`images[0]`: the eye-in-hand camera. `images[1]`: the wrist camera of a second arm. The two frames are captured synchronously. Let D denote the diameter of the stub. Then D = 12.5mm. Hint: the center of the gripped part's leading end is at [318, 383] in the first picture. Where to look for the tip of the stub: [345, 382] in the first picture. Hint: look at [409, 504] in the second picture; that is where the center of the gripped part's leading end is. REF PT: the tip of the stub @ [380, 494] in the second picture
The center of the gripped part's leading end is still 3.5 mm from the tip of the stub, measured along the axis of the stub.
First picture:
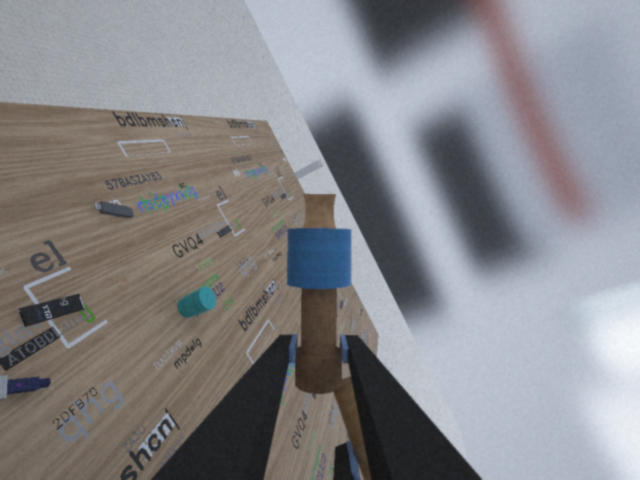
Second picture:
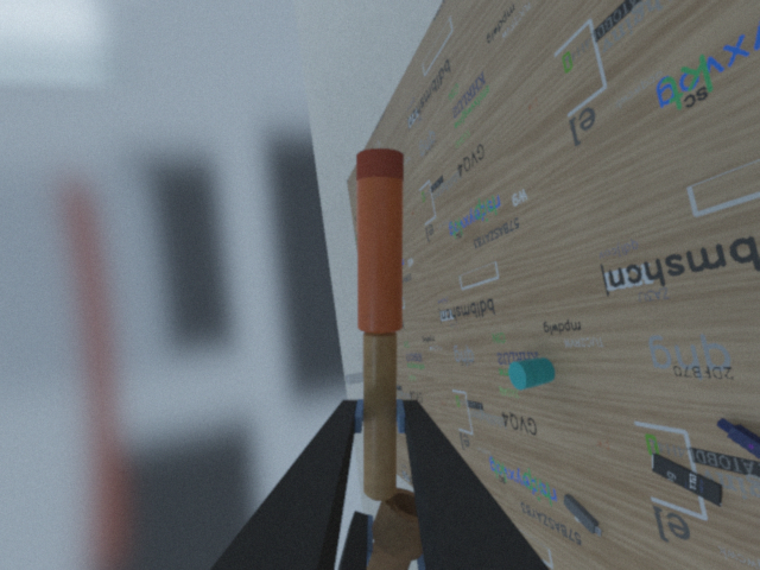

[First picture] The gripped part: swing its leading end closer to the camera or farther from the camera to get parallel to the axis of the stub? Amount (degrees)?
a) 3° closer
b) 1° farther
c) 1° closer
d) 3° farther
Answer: a

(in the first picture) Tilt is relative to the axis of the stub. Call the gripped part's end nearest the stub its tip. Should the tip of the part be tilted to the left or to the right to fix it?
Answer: The tip should be tilted to the right.

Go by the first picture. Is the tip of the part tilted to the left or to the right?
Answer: The tip is tilted to the left.

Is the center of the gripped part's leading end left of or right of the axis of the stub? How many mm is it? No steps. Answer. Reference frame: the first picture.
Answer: left, 11.1 mm

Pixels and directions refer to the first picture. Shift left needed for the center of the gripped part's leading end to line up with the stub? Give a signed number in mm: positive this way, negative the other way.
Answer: -11.1

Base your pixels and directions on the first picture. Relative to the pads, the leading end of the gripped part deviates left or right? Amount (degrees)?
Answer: 0°

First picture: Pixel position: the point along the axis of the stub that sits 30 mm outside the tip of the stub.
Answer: [322, 317]

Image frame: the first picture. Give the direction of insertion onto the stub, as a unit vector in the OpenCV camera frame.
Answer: [0.33, 0.94, 0.00]

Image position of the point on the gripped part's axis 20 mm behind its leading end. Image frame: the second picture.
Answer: [391, 553]

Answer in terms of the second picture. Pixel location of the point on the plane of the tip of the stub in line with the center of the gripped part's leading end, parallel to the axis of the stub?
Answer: [409, 495]

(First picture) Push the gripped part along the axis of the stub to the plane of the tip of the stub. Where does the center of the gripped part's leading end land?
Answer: [321, 391]
